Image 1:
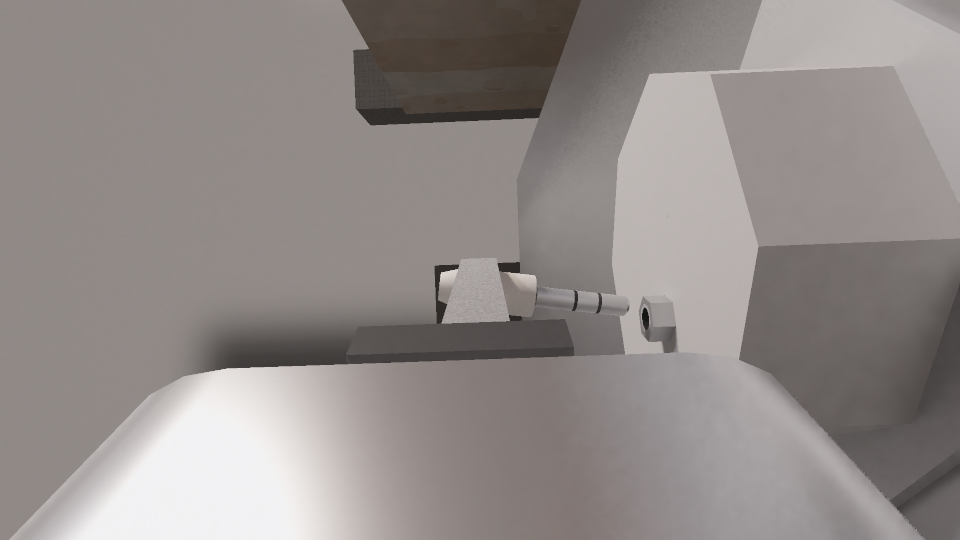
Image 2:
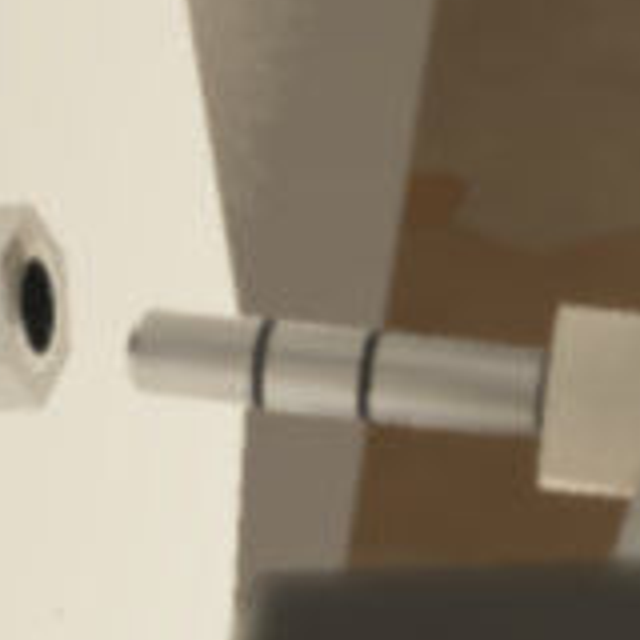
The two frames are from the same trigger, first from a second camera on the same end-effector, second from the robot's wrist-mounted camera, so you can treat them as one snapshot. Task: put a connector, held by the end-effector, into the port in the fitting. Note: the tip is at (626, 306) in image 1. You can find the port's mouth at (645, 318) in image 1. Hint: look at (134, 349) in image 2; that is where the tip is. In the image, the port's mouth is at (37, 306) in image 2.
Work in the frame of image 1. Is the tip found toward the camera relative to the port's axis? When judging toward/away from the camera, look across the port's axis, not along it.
Yes
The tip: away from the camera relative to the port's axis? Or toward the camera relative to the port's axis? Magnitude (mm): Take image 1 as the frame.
Toward, 1 mm
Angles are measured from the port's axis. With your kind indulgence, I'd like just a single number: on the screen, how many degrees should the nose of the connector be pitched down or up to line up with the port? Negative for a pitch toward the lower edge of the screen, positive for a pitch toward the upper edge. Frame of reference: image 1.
+8°
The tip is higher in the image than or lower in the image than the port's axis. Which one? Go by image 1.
Higher
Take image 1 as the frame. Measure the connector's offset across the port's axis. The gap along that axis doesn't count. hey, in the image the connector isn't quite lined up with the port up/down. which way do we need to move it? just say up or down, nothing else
down
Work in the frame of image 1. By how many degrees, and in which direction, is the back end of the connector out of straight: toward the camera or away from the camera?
5°, toward the camera
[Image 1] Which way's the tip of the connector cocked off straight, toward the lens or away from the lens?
Away
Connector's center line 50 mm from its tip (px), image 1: (468, 289)
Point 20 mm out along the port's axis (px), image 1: (581, 321)
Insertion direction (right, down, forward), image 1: [1.00, -0.04, -0.02]
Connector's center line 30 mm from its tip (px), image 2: (552, 396)
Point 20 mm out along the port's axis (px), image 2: (320, 295)
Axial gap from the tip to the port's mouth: 6 mm
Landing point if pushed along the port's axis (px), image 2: (52, 352)
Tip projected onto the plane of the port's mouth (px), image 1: (645, 305)
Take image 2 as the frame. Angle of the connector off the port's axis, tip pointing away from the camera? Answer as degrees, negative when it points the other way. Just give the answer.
-3
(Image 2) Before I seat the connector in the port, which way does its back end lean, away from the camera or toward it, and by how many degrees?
Away from the camera, by 3 degrees.
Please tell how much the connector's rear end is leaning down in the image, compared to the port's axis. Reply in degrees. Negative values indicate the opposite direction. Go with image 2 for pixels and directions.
9
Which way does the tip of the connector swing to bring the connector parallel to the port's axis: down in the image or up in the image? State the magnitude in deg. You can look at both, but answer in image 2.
Down, 9 degrees
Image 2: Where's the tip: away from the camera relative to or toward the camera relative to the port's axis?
Away
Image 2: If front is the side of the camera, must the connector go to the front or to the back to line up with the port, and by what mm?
To the front, 3 mm.
